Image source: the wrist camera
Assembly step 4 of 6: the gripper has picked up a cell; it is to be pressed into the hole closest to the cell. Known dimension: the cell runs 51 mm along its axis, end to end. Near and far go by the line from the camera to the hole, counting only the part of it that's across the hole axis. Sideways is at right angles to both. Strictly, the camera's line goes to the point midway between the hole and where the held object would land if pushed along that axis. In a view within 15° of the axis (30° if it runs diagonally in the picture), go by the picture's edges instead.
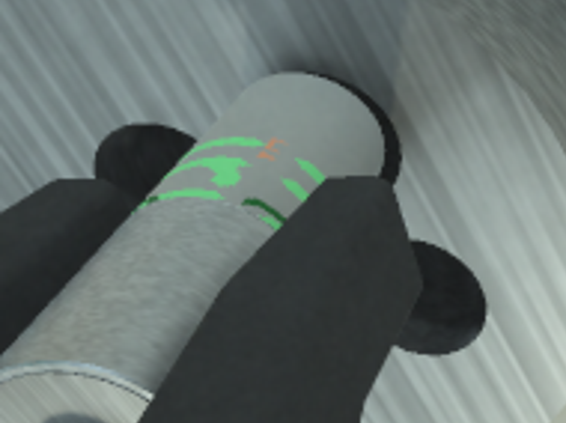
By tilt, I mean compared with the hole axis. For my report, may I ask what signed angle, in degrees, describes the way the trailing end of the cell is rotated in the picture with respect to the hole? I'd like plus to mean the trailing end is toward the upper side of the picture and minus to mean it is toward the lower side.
-8°

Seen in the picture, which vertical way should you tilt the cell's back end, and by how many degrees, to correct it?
Up, 8°

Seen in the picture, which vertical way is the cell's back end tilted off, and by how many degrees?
Down, 8°

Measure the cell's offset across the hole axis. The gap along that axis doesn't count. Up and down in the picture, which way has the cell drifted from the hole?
Up

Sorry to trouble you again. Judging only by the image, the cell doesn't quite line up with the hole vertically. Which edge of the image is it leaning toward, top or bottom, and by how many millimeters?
Top, 1 mm

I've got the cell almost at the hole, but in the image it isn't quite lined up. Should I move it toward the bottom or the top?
bottom

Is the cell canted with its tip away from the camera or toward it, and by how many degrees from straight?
Tip away from the camera, 5°

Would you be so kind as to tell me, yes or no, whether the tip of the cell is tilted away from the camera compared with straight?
Yes
